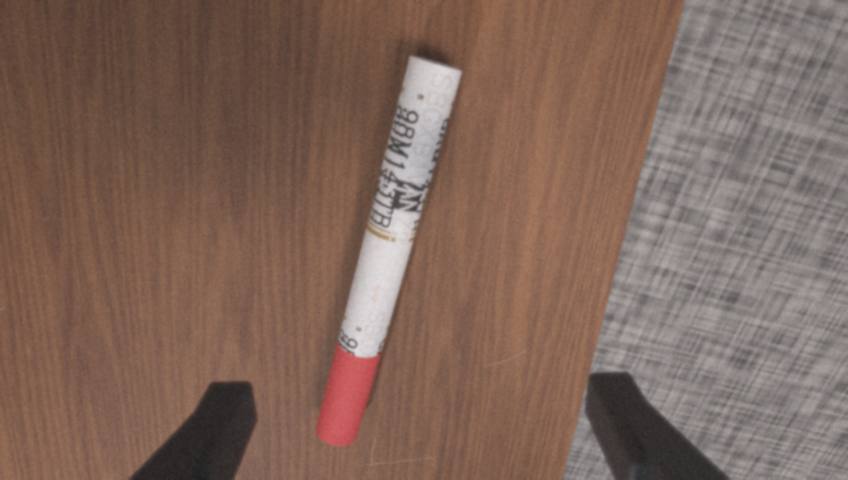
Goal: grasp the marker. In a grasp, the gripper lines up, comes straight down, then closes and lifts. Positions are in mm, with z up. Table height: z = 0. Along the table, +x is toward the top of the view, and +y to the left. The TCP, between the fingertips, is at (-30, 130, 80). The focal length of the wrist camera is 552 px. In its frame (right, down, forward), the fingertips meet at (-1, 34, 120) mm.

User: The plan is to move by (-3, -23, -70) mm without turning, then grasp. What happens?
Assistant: A finger hits the marker on the way in.

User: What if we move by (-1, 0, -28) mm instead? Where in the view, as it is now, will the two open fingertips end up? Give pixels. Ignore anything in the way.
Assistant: (283, 337) and (555, 331)

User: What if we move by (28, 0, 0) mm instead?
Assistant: (239, 285) and (599, 277)

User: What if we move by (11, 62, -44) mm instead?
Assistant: (70, 271) and (325, 265)

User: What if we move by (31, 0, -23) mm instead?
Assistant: (267, 230) and (571, 224)

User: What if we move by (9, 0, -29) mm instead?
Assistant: (280, 301) and (555, 295)

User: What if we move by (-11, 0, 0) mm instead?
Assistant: (260, 440) and (580, 432)

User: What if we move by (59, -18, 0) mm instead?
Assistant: (321, 128) and (721, 120)
